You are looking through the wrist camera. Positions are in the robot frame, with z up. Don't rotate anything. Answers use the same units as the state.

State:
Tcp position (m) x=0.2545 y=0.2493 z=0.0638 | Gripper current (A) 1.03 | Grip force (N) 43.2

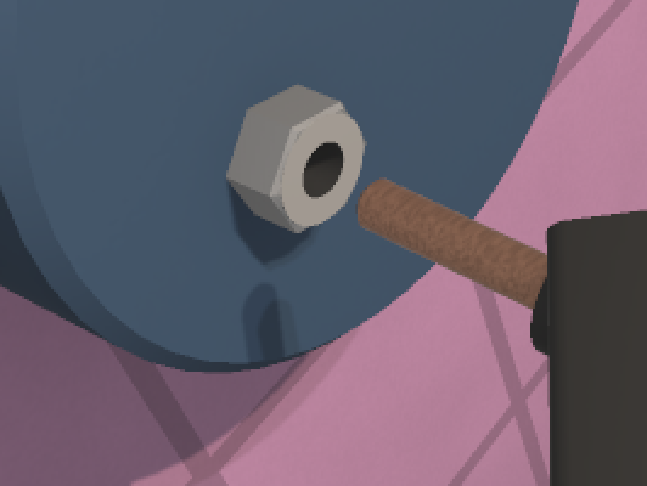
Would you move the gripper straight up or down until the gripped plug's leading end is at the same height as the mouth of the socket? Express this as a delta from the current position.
x=0.0000 y=0.0000 z=-0.0084
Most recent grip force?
43.2 N
